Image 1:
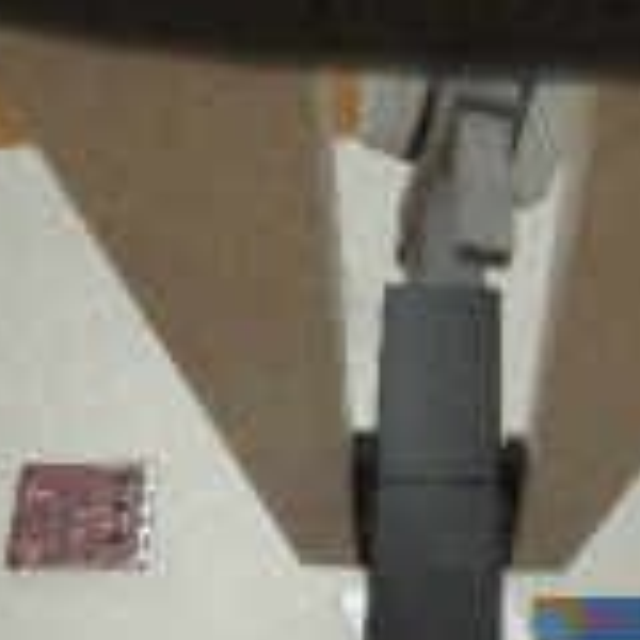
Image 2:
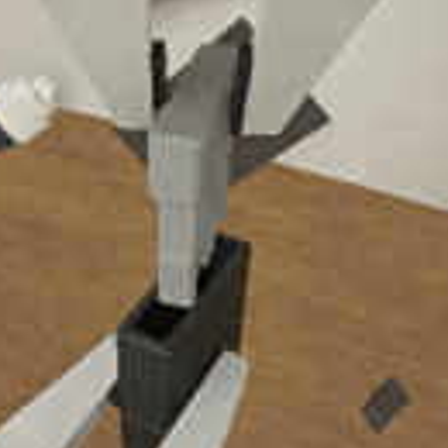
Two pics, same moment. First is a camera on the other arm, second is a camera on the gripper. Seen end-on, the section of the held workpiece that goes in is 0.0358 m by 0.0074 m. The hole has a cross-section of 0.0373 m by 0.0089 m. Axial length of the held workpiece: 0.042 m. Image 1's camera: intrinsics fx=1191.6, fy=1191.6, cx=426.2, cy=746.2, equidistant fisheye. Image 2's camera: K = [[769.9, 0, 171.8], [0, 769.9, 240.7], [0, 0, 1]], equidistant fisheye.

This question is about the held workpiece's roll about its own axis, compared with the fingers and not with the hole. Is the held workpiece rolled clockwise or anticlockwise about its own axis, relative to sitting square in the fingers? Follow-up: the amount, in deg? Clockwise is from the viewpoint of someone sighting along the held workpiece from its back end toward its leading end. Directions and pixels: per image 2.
Clockwise, 13 degrees
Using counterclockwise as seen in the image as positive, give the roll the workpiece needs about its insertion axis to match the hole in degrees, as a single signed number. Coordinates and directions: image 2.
-14
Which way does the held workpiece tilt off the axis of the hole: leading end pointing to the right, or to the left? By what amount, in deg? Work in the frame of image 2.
0 degrees
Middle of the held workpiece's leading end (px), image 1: (452, 326)
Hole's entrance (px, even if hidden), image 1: (438, 391)
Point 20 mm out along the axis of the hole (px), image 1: (441, 284)
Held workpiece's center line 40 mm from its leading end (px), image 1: (455, 143)
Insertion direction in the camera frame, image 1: [-0.03, 0.93, -0.37]
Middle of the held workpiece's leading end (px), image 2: (193, 254)
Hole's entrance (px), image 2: (188, 283)
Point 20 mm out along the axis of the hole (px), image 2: (191, 215)
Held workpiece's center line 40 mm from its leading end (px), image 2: (201, 94)
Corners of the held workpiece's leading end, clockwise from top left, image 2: (195, 208), (225, 214), (192, 307), (157, 300)
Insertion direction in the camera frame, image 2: [-0.02, 0.76, 0.64]
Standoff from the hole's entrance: 10.7 mm
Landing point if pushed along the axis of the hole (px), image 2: (192, 289)
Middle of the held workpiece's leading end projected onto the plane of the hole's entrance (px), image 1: (451, 386)
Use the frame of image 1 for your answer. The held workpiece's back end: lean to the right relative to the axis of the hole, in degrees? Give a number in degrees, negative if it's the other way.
0
